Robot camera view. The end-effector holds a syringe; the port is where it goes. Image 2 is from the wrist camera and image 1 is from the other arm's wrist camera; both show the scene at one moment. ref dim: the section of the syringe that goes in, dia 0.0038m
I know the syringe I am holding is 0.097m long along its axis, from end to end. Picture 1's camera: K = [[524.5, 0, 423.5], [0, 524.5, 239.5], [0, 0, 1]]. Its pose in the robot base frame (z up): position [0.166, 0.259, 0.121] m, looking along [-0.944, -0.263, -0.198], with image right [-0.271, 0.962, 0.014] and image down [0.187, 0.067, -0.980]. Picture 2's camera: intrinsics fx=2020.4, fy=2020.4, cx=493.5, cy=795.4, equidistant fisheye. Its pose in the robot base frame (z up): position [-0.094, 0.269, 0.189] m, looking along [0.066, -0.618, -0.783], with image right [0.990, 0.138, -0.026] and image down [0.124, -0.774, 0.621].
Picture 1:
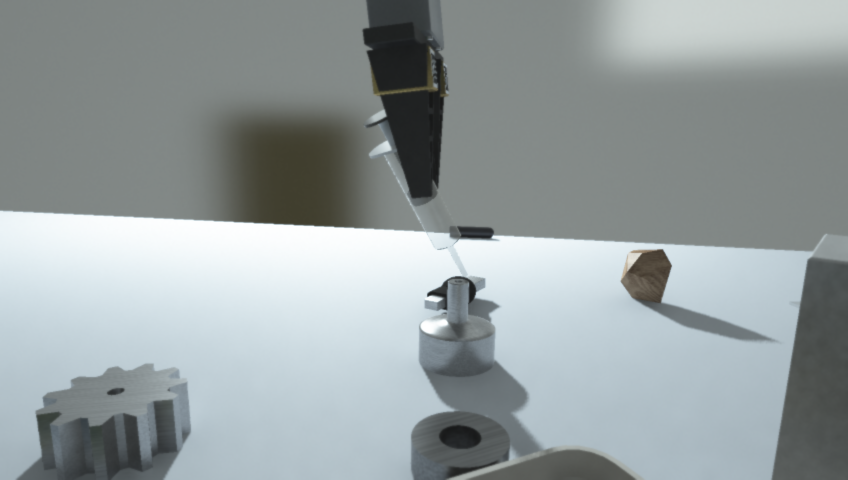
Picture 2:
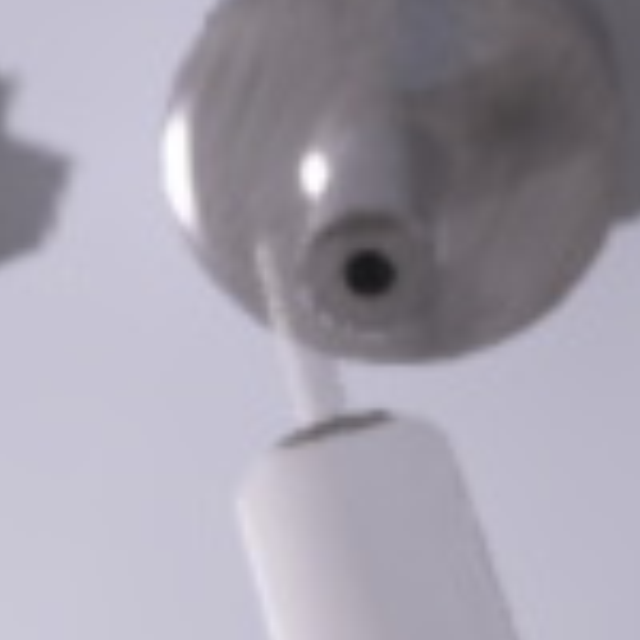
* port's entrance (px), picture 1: x=458, y=281
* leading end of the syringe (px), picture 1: x=465, y=275
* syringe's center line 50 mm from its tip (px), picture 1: x=425, y=198
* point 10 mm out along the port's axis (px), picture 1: x=458, y=263
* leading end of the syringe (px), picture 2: x=274, y=244
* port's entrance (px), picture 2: x=369, y=274
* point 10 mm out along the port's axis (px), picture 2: x=358, y=328
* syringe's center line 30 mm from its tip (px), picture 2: x=369, y=558
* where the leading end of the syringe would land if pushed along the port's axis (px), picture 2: x=276, y=236
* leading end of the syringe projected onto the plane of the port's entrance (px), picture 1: x=465, y=278
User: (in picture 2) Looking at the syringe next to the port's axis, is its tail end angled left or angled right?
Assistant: right
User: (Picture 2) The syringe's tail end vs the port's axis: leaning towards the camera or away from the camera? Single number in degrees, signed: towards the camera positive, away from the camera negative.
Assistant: -20.4
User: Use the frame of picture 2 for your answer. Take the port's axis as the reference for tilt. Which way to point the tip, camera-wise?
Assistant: Away from the camera.
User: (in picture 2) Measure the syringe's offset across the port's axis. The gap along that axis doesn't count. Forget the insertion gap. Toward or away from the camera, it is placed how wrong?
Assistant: Too much toward the camera
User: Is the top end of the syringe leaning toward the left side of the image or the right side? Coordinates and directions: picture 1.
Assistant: Left side
